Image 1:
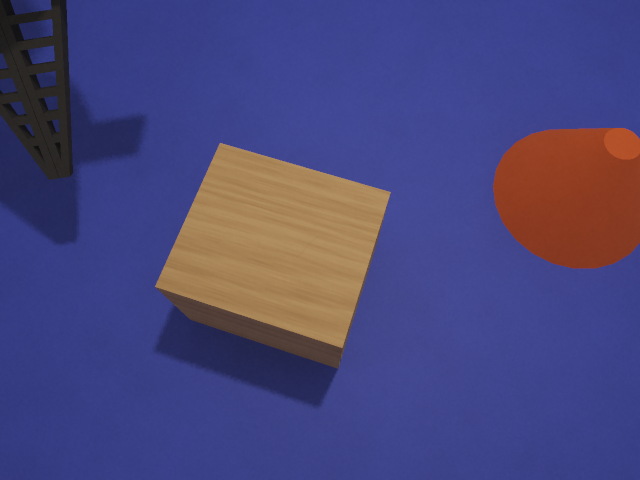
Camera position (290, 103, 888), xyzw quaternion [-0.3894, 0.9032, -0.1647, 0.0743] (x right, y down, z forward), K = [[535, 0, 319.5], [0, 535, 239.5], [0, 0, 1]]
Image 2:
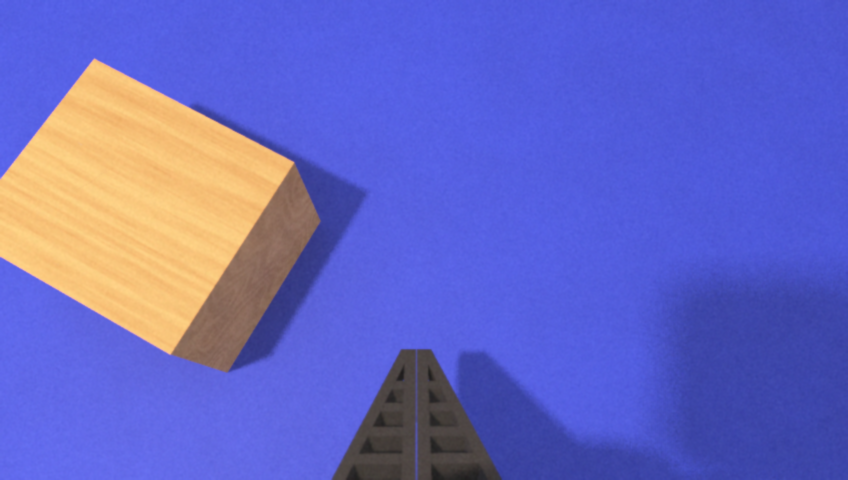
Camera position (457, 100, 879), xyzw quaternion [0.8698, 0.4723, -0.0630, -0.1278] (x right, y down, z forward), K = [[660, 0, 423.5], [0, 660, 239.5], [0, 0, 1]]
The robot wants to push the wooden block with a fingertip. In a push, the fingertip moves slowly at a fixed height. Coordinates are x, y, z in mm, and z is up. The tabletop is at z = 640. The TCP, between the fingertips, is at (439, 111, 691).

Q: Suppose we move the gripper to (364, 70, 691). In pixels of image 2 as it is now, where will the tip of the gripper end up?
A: (161, 217)

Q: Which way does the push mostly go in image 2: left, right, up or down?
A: left

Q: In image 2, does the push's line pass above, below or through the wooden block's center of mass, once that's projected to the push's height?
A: Through it

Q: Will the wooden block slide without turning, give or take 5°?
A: Yes

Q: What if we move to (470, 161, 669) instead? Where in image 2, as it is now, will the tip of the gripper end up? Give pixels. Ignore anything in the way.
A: (601, 358)
